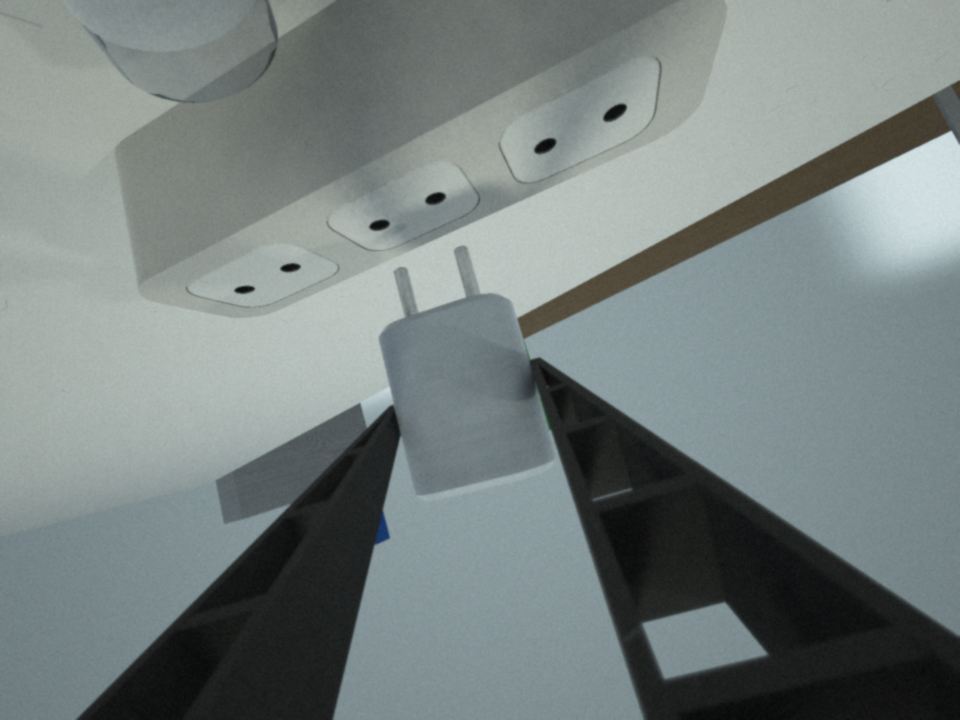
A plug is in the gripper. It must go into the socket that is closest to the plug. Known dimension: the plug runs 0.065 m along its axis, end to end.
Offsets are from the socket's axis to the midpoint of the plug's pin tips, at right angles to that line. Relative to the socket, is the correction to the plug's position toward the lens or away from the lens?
Toward the lens
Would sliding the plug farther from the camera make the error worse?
Yes
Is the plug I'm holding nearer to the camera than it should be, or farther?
It's farther than it should be.
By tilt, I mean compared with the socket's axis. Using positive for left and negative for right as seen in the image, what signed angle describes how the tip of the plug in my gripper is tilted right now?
-2°
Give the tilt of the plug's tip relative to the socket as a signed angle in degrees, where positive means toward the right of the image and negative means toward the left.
+2°
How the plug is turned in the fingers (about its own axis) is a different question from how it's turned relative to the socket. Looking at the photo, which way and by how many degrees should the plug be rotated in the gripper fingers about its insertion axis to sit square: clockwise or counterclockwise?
clockwise, 4°
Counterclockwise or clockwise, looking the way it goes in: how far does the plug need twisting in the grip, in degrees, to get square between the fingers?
clockwise, 4 degrees
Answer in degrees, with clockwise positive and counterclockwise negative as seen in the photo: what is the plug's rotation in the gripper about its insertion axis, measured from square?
-4°
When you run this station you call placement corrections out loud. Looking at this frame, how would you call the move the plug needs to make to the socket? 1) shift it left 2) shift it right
1
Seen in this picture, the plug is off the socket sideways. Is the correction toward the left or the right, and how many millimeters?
Toward the left, 2.5 mm
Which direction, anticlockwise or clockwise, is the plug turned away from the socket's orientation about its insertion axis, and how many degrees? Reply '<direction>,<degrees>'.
clockwise,5
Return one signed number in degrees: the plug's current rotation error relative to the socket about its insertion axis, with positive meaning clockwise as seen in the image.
5
